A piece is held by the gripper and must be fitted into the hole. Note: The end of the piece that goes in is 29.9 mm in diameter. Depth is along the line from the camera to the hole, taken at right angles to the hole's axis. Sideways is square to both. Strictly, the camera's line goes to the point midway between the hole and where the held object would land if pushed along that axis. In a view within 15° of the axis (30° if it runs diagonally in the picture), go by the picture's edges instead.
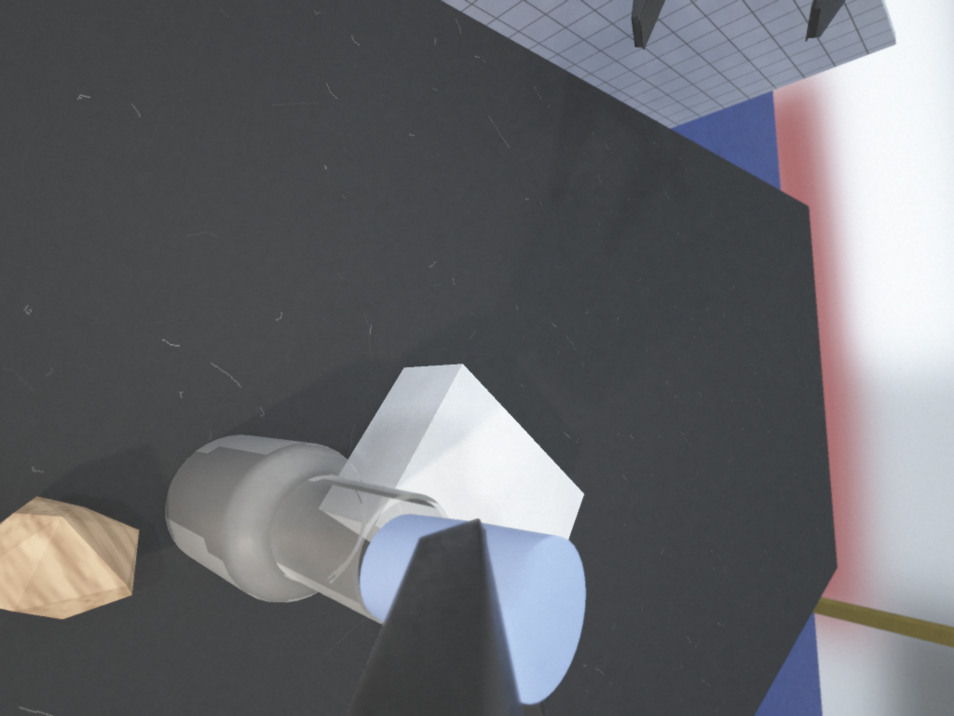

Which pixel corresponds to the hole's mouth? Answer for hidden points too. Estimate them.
(407,557)
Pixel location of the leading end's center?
(401,566)
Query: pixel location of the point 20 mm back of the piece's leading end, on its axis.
(458,585)
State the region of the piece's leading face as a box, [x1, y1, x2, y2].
[360, 514, 436, 620]
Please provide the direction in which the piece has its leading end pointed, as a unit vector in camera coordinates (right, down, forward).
[-0.76, 0.03, 0.64]
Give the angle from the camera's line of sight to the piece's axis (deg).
45.2
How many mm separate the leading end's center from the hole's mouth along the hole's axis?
1.2 mm
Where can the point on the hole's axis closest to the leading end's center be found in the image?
(410,558)
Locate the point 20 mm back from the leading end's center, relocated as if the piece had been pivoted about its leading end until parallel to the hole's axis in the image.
(454,585)
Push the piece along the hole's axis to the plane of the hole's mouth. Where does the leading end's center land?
(398,565)
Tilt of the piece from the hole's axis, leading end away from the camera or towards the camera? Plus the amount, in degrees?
4.4° towards
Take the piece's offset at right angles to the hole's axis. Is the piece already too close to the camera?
Yes
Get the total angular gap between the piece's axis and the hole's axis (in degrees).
4.5
